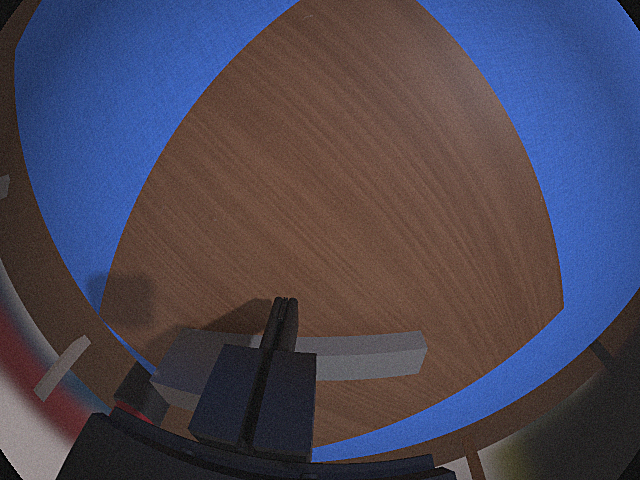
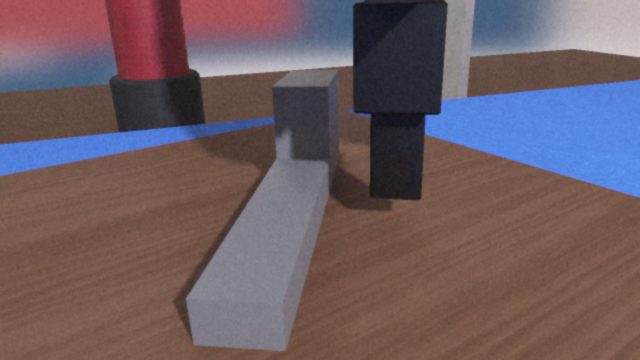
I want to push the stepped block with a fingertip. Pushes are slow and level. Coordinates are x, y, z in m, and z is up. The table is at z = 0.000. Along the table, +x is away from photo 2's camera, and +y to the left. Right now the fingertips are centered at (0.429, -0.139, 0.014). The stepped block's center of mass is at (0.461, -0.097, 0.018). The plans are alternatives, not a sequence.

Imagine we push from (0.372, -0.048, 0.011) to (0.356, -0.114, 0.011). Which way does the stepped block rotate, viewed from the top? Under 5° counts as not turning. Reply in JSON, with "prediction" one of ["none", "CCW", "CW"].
{"prediction": "CCW"}

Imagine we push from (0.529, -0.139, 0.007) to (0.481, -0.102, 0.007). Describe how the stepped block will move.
It slides, and turns counterclockwise by about 20° (seen from above).

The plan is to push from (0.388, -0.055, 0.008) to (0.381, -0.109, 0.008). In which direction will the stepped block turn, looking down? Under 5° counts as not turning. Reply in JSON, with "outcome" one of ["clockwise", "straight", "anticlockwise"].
{"outcome": "anticlockwise"}

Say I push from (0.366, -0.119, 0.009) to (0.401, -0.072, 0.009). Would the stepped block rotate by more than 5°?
Yes

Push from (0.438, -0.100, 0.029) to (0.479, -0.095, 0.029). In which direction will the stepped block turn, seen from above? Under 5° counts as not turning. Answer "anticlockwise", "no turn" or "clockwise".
no turn

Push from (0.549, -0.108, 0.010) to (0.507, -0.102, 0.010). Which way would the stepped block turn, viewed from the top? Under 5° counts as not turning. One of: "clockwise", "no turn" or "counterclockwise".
no turn

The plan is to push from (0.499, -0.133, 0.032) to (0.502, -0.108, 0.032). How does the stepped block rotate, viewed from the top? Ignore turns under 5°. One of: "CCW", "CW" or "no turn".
CCW

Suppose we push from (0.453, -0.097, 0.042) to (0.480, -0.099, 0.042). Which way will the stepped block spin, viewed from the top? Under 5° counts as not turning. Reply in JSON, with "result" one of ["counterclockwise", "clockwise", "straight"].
{"result": "straight"}

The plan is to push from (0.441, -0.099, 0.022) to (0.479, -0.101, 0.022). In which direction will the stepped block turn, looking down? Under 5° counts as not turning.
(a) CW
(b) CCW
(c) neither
c

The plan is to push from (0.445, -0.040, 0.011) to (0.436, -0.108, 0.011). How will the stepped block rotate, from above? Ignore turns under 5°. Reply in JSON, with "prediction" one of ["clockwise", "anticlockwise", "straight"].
{"prediction": "anticlockwise"}

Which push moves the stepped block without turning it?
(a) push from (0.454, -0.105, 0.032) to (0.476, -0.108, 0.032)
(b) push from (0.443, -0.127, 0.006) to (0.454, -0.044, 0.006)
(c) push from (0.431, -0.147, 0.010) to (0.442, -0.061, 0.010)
(a)

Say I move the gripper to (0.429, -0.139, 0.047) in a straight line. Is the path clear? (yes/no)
yes
